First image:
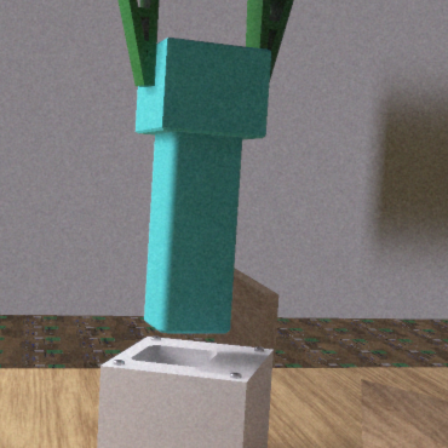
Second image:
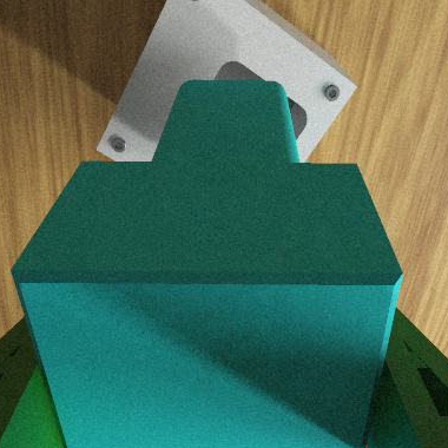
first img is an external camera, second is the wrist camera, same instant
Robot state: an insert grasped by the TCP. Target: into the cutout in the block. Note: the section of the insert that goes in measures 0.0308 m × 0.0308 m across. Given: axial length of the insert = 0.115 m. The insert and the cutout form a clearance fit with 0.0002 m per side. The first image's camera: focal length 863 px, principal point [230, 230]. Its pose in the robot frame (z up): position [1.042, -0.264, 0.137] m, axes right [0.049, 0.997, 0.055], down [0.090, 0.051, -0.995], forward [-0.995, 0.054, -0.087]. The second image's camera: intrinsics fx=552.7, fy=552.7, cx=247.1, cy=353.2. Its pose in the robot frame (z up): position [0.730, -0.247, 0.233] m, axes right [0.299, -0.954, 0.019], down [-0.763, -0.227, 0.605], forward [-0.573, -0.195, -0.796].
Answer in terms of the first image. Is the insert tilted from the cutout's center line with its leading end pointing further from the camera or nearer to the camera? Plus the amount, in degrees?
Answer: 2° nearer
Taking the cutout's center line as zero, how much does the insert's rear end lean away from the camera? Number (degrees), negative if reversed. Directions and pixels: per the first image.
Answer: 2
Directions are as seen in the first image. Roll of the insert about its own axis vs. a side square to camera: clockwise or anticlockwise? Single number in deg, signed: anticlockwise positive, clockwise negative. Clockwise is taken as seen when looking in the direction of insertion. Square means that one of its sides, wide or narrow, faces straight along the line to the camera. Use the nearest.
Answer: 18
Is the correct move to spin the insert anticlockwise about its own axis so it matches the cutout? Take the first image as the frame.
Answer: No
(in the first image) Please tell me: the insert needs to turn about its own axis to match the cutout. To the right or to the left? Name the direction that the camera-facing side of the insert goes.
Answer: Left
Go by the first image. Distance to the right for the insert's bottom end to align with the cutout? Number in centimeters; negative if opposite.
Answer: -0.41
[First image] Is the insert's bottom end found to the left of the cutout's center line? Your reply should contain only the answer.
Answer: No
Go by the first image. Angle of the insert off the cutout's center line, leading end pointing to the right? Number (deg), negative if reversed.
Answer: -1
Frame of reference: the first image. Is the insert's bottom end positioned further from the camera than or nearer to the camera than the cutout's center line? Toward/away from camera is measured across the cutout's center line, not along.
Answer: Nearer
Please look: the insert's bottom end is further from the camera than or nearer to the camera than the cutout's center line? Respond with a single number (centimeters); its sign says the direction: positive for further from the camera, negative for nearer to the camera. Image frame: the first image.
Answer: -0.08
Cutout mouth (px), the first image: [175, 355]
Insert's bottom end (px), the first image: [186, 327]
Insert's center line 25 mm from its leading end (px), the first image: [189, 268]
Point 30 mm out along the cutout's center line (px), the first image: [178, 285]
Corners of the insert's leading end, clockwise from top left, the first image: [145, 321], [207, 321], [229, 333], [162, 333]
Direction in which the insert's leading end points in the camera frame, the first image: [-0.06, 1.00, 0.05]
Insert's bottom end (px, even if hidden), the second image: [232, 135]
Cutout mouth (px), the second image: [244, 130]
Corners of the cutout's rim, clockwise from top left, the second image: [228, 53], [313, 115], [258, 197], [176, 146]
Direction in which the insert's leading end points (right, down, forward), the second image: [0.00, -0.63, 0.78]
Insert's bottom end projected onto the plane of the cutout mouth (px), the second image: [232, 124]
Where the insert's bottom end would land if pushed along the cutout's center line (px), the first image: [184, 356]
